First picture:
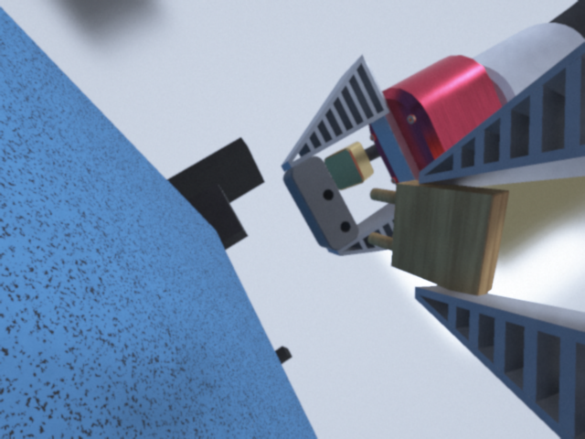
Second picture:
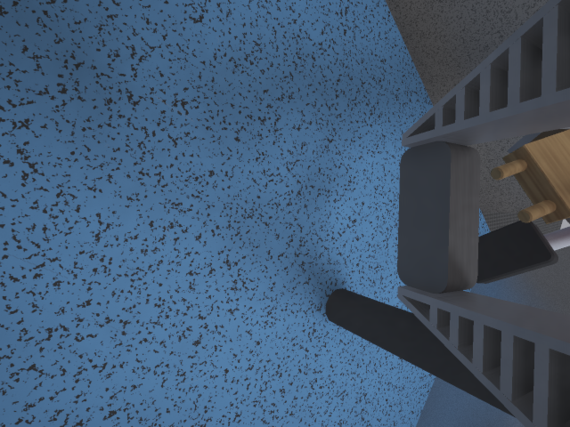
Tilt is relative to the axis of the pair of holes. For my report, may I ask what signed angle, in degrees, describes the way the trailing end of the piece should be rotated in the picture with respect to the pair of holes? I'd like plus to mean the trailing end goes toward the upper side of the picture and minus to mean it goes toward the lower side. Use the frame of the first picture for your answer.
+13°

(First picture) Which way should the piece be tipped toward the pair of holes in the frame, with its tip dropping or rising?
dropping

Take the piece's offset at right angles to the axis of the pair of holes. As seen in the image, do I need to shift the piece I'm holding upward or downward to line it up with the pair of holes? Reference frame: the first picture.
upward

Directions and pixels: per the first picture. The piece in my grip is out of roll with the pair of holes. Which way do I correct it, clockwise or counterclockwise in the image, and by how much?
Counterclockwise, by 22°.

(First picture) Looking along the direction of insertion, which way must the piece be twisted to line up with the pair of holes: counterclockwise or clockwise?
counterclockwise

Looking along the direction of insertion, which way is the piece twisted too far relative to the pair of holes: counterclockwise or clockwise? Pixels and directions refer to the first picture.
clockwise

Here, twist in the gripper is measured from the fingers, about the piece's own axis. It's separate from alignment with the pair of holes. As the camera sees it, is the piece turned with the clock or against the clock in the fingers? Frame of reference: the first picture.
against

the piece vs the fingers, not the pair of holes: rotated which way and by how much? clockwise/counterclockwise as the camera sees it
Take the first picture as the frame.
counterclockwise, 14°

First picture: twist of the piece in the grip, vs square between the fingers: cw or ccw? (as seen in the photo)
ccw

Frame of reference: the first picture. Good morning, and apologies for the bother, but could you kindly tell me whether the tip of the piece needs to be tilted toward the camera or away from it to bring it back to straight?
Away

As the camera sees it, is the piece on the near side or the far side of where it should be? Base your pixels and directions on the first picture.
the far side
